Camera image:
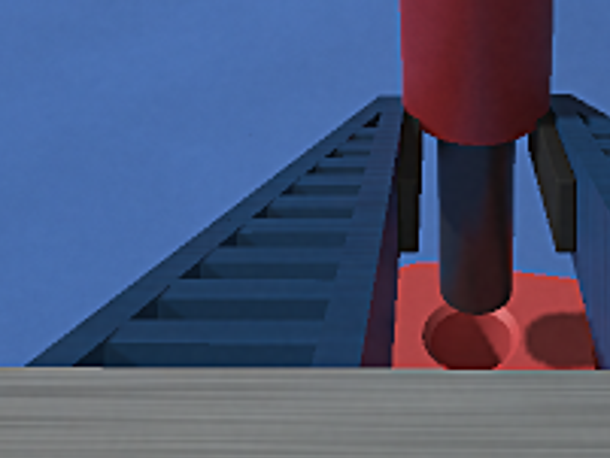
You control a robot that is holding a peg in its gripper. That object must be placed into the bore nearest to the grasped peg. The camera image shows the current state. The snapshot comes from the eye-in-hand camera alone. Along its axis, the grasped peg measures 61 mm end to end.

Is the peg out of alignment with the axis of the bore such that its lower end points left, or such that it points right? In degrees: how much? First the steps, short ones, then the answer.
Lower end at (475, 290)
50 mm back along its center line: (476, 16)
If it were straight, that would be at (464, 16)
The difference has a component of 12.0 px right
At about 7.06 px/mm, that's 12.0 / 7.06 = 1.7 mm
Its top leans asin(1.7 / 50) = 2° that way, so its lower end points left
Answer: 2 deg left
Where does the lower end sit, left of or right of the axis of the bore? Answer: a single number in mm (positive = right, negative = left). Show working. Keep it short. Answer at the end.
Lower end at (475, 290), bore at (471, 334)
Gap along the axis ≈ 11.7 mm
Pushed straight in, it lands at (478, 344)
Its miss has a component of 6.6 px right
Scale that way ≈ 5.99 px/mm
Offset = 6.6 / 5.99 = 1.1 mm
Answer: +1.1
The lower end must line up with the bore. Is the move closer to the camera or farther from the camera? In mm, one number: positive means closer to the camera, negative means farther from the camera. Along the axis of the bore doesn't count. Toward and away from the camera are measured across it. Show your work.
Lower end at (475, 290), bore at (471, 334)
Gap along the axis ≈ 11.7 mm
Pushed straight in, it lands at (478, 344)
Its miss has a component of 10.7 px closer to the camera
Scale that way ≈ 4.7 px/mm
Offset = 10.7 / 4.7 = 2.3 mm
Answer: -2.3
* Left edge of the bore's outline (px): (430, 335)
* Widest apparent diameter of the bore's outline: 81 px
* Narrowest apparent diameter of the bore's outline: 63 px
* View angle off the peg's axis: 46 deg
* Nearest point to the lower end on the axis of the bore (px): (468, 280)
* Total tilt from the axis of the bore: 2 deg
